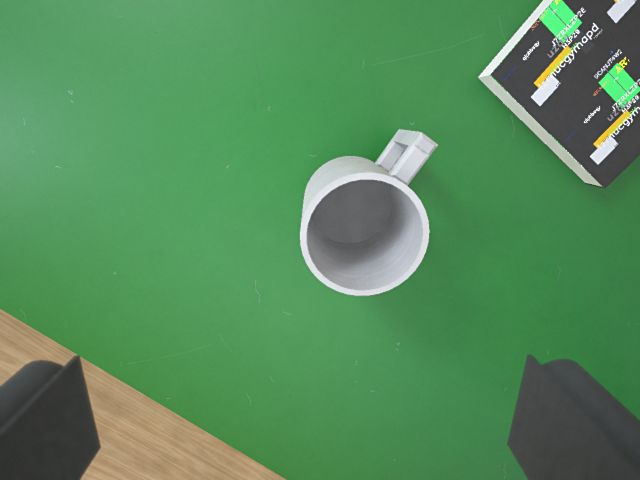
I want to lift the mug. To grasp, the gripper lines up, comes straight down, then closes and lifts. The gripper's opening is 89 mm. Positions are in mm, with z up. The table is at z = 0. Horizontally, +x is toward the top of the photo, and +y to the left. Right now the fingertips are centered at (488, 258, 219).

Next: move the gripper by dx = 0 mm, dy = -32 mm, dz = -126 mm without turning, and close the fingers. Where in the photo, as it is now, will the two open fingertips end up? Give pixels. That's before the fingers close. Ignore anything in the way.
(287, 228) and (451, 229)

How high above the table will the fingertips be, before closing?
93 mm

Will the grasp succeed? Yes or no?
No
